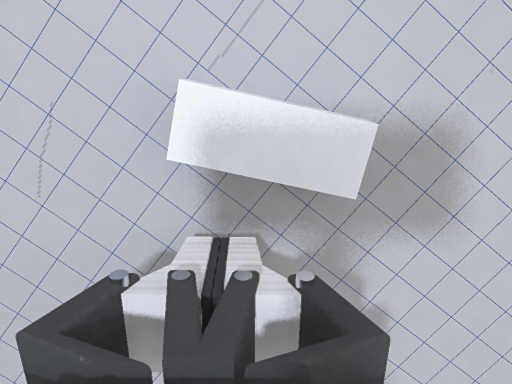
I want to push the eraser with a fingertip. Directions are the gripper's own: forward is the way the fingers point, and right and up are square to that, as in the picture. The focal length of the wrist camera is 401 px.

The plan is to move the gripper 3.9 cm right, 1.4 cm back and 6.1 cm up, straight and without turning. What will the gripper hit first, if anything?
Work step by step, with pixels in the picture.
Path of the gripper's tip: [222, 270] to [379, 78]
Height above the table: 0.7 cm to 2.6 cm
Nothing is in the way.
Answer: Nothing
